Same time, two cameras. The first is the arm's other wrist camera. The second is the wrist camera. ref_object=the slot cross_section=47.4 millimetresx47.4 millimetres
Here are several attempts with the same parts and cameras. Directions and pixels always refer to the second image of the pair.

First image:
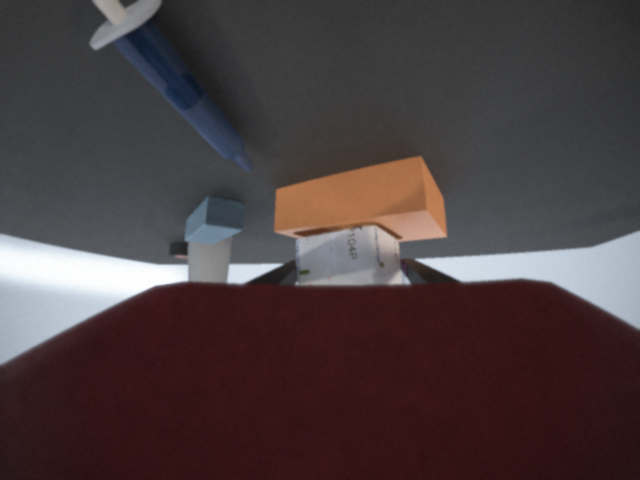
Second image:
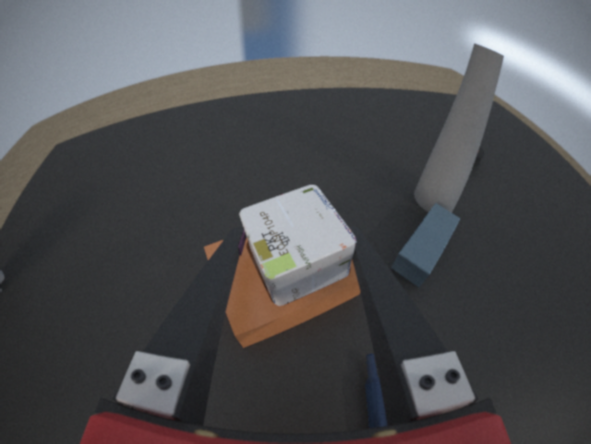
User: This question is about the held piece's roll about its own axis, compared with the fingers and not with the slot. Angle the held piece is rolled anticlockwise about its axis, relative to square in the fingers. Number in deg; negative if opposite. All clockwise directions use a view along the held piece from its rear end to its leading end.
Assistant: 24
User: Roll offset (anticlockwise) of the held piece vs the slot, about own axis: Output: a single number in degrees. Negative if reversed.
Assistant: -2
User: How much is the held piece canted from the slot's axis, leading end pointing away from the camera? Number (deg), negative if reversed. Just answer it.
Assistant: 2
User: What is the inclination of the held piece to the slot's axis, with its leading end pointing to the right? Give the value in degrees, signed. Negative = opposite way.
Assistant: 3
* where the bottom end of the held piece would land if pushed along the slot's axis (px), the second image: [297, 262]

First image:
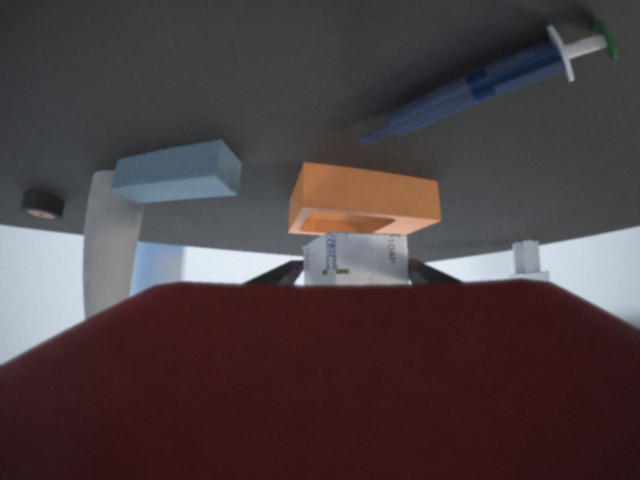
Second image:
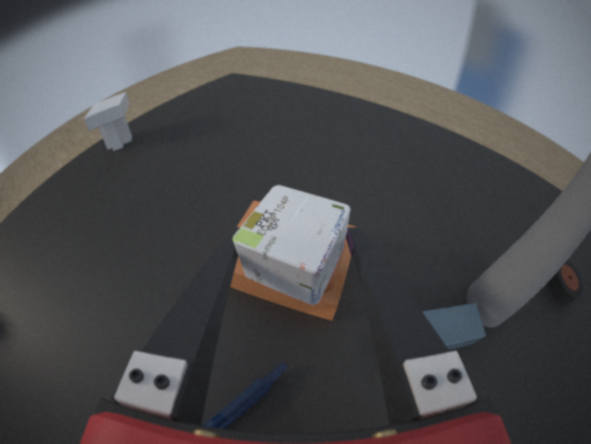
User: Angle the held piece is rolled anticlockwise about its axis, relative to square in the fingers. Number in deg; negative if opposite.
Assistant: -26
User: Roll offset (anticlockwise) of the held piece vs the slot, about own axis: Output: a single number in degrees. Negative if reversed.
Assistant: -7
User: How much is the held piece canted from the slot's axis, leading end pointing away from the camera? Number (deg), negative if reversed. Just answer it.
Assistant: -1
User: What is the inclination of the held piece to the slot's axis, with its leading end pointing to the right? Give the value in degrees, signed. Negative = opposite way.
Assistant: 3
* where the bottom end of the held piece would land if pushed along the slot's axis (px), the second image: [295, 271]
